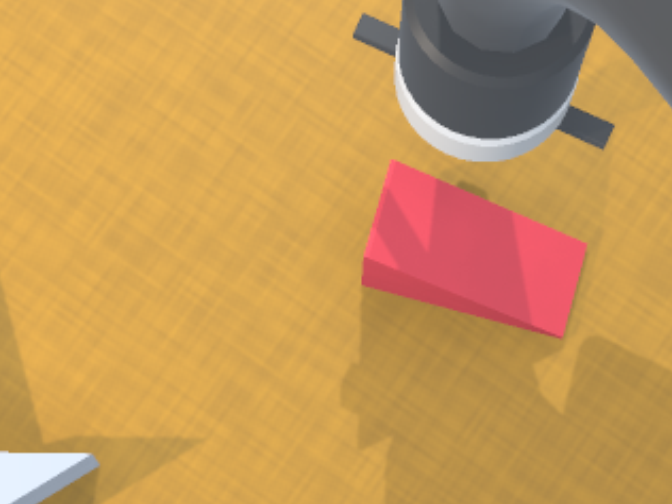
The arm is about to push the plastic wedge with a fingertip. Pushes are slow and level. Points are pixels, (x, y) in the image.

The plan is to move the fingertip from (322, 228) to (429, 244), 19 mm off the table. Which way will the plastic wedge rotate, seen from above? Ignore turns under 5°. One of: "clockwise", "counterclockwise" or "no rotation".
no rotation
